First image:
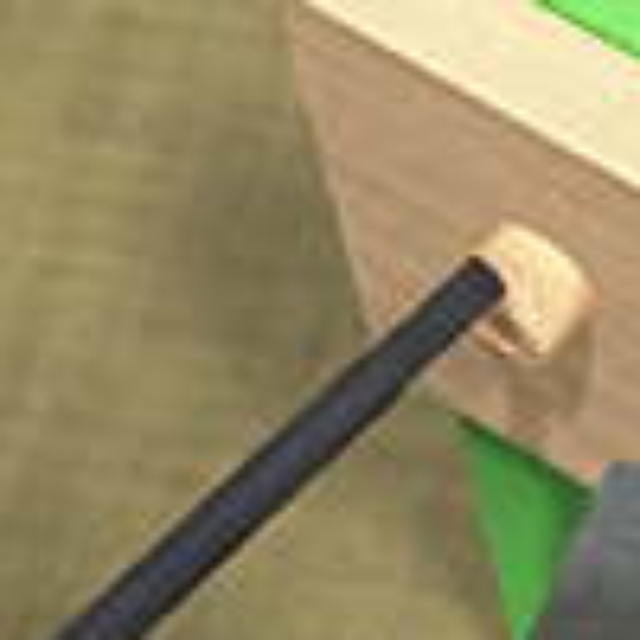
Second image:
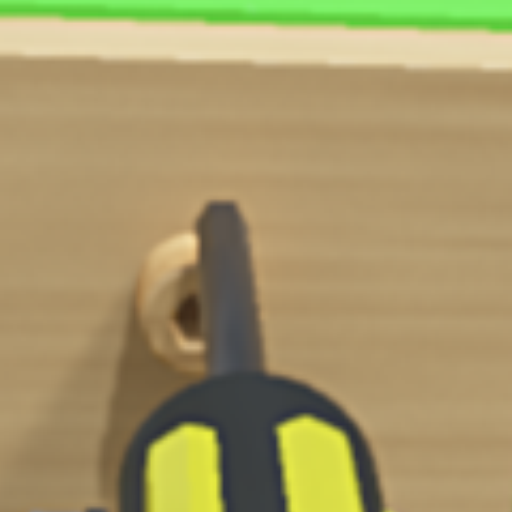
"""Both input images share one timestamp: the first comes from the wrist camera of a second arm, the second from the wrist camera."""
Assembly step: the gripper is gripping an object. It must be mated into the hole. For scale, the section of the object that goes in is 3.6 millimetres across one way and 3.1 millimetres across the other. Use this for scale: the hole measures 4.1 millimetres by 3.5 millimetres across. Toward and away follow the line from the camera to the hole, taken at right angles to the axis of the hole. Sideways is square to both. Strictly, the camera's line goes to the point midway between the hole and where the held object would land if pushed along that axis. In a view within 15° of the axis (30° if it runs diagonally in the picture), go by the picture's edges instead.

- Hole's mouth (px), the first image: [494, 328]
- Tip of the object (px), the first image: [488, 275]
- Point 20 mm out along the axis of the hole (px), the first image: [301, 551]
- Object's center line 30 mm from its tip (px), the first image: [148, 592]
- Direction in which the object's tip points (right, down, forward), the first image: [0.63, -0.68, 0.38]
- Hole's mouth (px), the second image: [202, 320]
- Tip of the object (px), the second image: [221, 222]
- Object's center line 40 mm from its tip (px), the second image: [245, 461]
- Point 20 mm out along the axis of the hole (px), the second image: [235, 451]
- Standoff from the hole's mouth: 0 mm
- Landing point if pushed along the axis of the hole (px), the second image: [220, 220]
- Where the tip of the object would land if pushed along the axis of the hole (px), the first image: [492, 271]

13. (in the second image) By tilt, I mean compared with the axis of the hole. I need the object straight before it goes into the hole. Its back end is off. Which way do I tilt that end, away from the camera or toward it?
Away from the camera.

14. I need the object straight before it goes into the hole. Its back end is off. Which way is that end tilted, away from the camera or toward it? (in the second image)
Toward the camera.

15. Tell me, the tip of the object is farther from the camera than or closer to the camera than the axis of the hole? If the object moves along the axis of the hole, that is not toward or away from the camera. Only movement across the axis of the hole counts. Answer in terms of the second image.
Closer

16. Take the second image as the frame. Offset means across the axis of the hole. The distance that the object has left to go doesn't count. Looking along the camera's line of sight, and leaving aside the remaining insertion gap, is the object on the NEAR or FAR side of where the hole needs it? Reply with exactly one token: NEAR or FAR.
NEAR

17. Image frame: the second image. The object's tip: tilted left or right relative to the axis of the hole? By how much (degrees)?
Right, 3 degrees

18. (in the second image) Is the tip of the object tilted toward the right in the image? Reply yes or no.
yes

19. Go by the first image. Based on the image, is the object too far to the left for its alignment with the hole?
Yes
